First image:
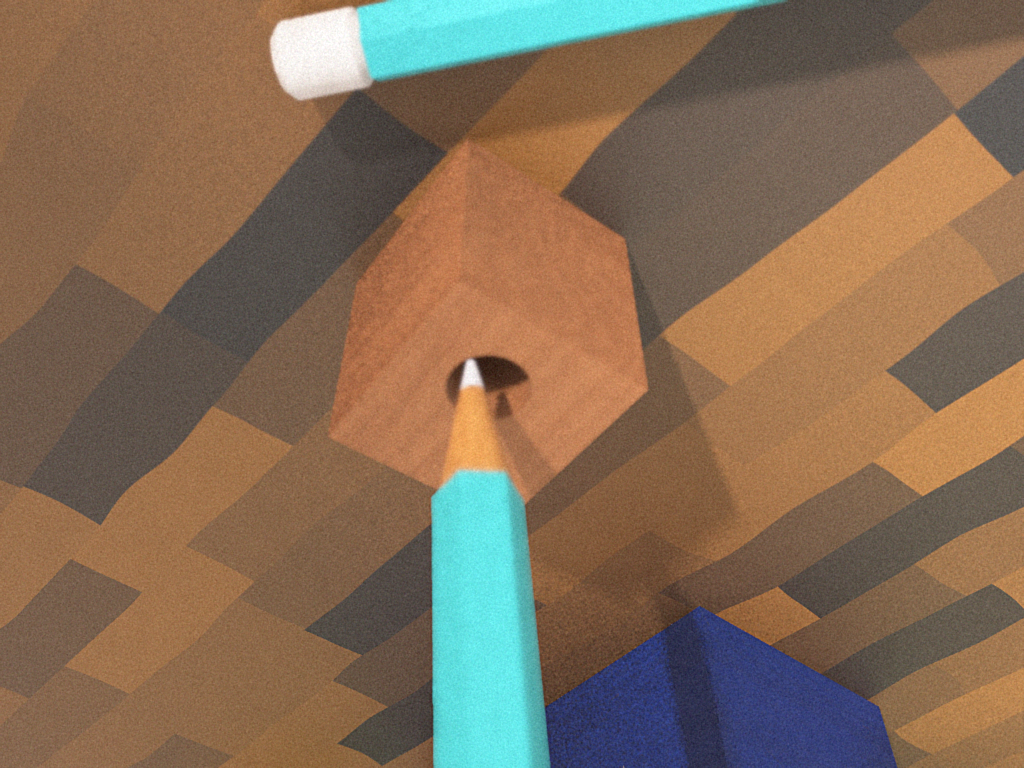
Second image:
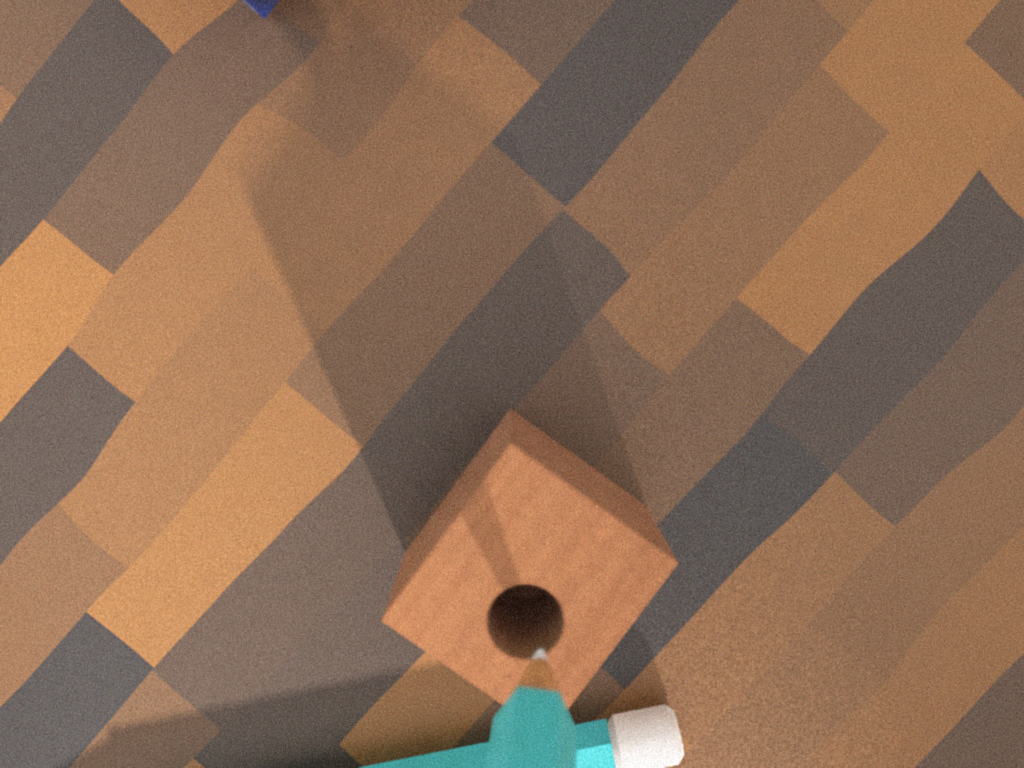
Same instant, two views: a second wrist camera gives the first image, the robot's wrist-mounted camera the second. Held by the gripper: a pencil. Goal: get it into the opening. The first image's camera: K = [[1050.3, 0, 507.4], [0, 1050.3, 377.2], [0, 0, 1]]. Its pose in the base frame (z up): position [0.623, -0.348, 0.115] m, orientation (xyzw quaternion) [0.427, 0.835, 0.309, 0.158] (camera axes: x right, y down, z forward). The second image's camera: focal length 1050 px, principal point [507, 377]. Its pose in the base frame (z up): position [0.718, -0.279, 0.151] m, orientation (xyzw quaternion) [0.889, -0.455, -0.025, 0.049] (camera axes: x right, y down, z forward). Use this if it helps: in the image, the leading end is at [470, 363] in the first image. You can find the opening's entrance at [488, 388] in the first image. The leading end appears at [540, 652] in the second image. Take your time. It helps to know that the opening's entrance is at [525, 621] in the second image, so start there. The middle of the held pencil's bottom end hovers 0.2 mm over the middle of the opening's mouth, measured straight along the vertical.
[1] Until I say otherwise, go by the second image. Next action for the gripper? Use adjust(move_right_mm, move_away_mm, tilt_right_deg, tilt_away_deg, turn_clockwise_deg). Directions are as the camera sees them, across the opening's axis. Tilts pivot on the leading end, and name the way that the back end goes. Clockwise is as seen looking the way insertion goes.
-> adjust(-1.6, -3.8, 3, 0, 0)
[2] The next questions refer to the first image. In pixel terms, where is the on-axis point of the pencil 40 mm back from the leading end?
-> [488, 696]
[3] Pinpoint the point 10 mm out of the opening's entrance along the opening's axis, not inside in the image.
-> [487, 453]
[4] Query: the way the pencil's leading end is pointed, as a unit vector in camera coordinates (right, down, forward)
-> [-0.06, -0.65, 0.76]
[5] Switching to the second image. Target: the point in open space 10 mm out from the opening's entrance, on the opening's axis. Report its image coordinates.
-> [526, 652]
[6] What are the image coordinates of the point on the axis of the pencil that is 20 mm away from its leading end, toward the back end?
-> [534, 725]
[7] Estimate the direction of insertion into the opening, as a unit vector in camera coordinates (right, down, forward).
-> [0.00, -0.11, 0.99]
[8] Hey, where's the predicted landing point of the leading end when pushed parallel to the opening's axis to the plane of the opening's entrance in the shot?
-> [540, 651]
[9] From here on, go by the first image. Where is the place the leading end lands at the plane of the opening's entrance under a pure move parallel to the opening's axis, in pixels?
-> [470, 362]
